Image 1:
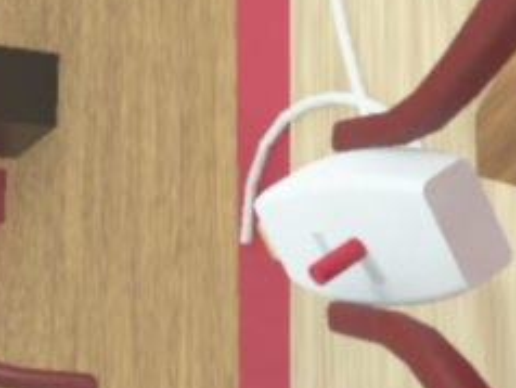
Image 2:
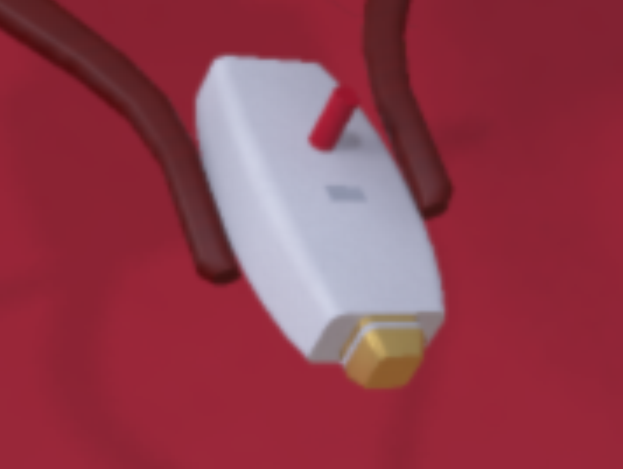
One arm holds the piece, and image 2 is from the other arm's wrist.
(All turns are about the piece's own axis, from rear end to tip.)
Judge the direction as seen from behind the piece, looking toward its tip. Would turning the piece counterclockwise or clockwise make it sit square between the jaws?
clockwise

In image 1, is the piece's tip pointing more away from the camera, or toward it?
away

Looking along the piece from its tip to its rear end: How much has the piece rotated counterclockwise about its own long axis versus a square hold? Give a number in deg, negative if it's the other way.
-31

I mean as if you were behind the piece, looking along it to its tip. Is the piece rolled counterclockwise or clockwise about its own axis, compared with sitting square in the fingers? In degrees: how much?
31 degrees counterclockwise
